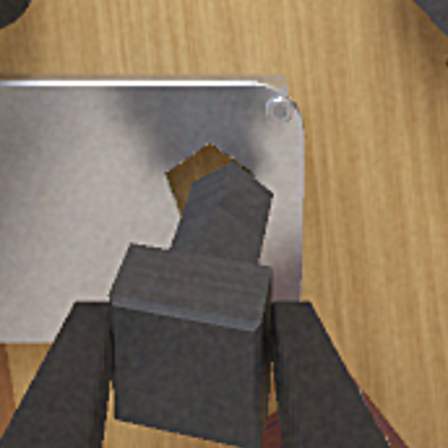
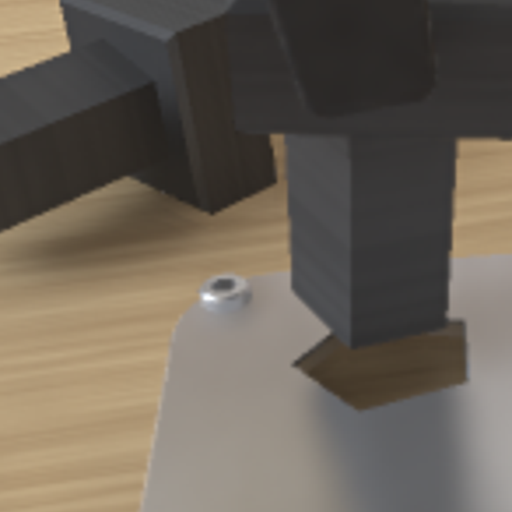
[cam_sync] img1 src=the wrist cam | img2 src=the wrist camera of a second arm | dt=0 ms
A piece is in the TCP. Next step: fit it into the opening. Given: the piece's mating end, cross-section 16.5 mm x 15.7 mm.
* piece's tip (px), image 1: [233, 198]
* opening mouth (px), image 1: [209, 188]
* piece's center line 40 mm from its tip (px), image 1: [185, 368]
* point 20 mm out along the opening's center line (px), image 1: [211, 250]
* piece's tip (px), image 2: [377, 292]
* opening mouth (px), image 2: [388, 356]
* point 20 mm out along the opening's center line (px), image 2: [366, 177]
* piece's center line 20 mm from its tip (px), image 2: [378, 134]
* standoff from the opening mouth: 5 mm
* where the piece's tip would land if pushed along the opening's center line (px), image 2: [382, 333]
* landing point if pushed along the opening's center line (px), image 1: [232, 185]
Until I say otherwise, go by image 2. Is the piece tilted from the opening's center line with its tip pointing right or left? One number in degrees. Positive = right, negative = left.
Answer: -6
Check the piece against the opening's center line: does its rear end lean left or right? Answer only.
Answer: right
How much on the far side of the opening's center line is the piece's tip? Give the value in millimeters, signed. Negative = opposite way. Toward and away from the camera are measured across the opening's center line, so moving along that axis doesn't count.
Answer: 5
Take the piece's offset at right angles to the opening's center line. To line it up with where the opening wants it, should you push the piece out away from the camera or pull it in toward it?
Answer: Pull in
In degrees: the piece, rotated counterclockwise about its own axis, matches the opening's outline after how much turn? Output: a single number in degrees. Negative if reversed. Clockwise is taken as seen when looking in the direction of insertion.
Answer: 0
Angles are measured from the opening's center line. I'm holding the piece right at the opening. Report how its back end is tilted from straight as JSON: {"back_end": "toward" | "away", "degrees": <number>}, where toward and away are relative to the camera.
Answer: {"back_end": "toward", "degrees": 14}
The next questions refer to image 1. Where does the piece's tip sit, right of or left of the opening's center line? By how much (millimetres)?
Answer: right, 5 mm
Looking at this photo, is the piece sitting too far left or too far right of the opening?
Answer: It's sitting too far right.
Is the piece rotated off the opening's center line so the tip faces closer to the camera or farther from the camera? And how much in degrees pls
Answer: closer, 6 deg
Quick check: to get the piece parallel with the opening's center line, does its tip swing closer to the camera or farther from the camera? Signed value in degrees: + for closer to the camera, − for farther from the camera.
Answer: -6
